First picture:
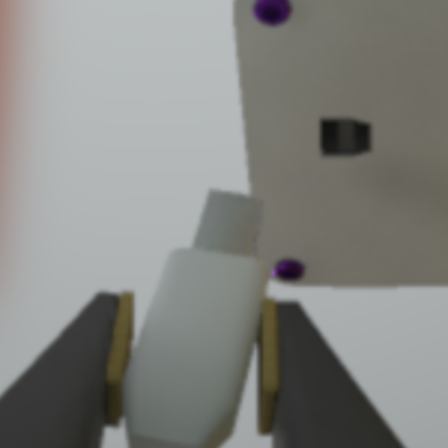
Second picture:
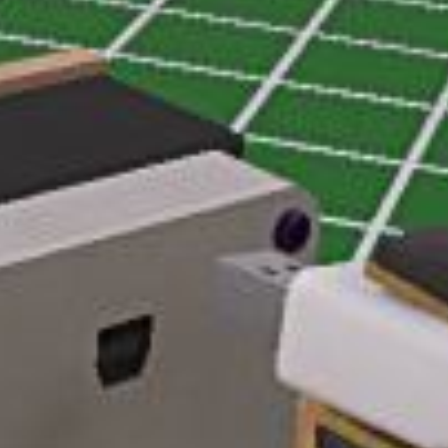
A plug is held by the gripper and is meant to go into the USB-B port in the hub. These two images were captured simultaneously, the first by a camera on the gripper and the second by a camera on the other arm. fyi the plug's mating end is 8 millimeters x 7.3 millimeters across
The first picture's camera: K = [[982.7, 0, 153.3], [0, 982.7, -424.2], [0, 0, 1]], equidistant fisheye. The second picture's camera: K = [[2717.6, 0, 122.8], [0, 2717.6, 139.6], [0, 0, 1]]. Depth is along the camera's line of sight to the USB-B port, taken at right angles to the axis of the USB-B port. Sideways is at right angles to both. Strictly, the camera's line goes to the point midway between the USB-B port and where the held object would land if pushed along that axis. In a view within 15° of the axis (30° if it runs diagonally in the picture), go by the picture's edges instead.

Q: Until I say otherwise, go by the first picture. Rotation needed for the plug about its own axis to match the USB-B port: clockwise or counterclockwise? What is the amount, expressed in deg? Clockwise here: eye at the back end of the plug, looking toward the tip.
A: 6° counterclockwise
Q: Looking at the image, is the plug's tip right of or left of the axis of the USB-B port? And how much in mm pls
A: 13.6 mm left
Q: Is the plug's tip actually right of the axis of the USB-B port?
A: no
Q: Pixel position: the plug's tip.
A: (236, 210)
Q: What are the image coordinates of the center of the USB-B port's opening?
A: (346, 138)
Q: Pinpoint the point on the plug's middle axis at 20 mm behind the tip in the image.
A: (203, 325)
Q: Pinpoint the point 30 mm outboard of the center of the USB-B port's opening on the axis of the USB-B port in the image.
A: (330, 299)
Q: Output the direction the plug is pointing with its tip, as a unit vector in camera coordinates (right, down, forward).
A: [0.25, -0.22, 0.94]
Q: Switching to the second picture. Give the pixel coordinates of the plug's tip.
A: (236, 286)
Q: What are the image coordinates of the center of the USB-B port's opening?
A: (123, 351)
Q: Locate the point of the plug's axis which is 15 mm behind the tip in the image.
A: (339, 331)
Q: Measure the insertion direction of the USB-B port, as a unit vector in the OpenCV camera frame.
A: [-0.67, -0.31, 0.67]
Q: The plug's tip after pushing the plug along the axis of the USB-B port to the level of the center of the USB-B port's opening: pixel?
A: (137, 237)
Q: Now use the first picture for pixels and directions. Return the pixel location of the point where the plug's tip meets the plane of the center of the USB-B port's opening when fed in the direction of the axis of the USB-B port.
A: (251, 134)
